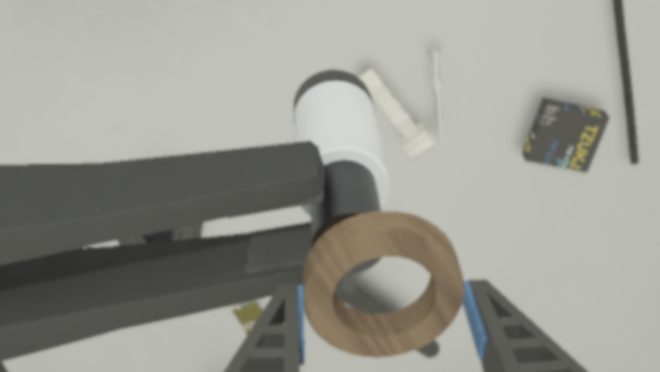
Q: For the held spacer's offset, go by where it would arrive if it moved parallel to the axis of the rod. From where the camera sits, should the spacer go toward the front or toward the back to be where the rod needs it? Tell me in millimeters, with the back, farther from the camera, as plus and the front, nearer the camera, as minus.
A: -9.0 mm

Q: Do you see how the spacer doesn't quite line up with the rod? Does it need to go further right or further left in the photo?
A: It needs to go further left.
